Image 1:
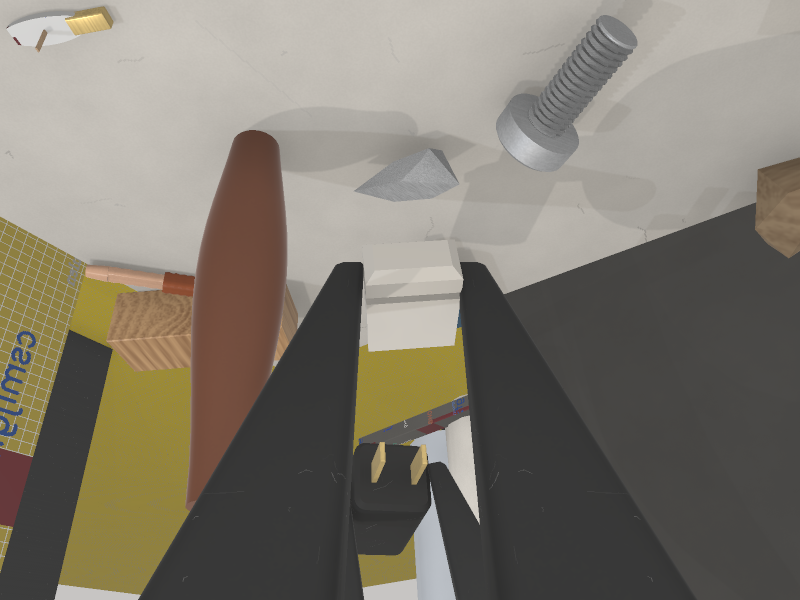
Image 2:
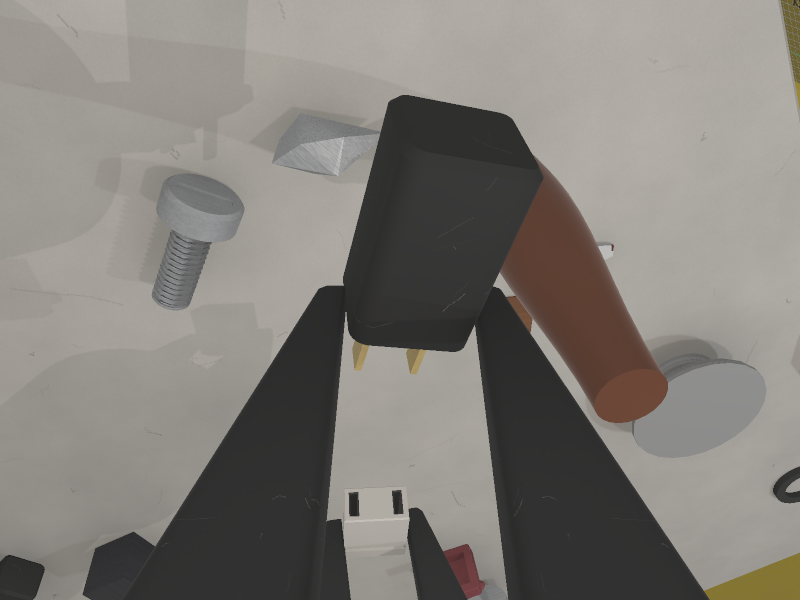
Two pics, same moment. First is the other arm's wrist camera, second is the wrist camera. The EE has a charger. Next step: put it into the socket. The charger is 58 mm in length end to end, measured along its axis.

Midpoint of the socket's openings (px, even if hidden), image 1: [408, 329]
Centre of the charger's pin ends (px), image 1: [403, 452]
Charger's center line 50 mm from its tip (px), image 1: [373, 516]
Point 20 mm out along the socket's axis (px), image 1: [406, 378]
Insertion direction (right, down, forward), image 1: [0.01, -0.64, -0.77]
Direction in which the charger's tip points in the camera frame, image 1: [0.21, -0.64, -0.74]
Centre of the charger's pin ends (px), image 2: [383, 362]
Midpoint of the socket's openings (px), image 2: [375, 503]
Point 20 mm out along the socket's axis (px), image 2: [378, 464]
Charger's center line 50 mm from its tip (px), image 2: [451, 172]
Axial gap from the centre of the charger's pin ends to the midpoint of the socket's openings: 60.7 mm
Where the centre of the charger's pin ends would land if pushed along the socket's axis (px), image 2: [375, 502]
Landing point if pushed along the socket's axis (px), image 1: [408, 329]
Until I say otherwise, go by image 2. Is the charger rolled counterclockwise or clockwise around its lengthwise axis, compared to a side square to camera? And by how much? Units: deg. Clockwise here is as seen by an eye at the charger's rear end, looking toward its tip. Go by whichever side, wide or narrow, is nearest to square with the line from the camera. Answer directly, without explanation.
Counterclockwise, 21 degrees
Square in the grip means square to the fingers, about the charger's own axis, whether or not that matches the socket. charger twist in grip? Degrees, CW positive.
-8°
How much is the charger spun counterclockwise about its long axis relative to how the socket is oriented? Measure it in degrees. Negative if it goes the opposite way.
3
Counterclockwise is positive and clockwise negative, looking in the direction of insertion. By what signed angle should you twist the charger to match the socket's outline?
-3°
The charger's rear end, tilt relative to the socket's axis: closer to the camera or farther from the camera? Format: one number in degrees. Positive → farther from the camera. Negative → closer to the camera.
1
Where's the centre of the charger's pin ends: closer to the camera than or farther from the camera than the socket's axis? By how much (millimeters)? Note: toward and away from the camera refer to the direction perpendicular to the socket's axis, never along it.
Farther, 0.1 mm
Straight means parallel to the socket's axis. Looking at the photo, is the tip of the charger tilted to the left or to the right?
To the left.
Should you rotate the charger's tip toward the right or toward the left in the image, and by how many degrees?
Toward the right, 11°
